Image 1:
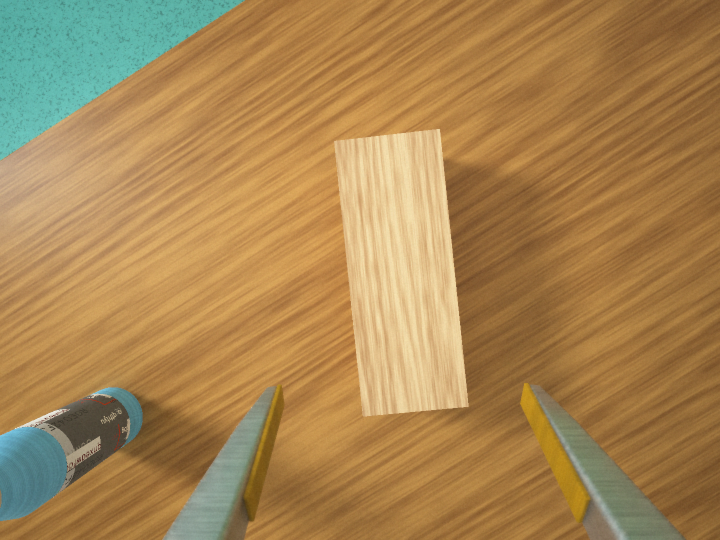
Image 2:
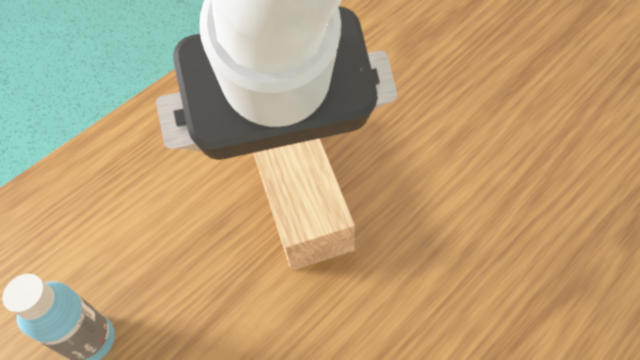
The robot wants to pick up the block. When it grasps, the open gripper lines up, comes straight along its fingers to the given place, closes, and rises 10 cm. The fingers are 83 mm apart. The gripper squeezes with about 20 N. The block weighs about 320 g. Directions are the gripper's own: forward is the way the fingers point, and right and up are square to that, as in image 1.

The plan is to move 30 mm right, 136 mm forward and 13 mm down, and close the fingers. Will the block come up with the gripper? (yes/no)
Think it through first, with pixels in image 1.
Open fingertips: (369, 265) and (491, 263)
Their height above the table: 17 mm
Way in: a finger hits the block at (369, 300).
Answer: no

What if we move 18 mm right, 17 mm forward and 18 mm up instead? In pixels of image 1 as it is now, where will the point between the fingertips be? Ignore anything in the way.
(449, 322)

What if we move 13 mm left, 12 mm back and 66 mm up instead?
(360, 223)

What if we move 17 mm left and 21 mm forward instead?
(354, 355)

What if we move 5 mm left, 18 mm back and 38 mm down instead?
(389, 514)
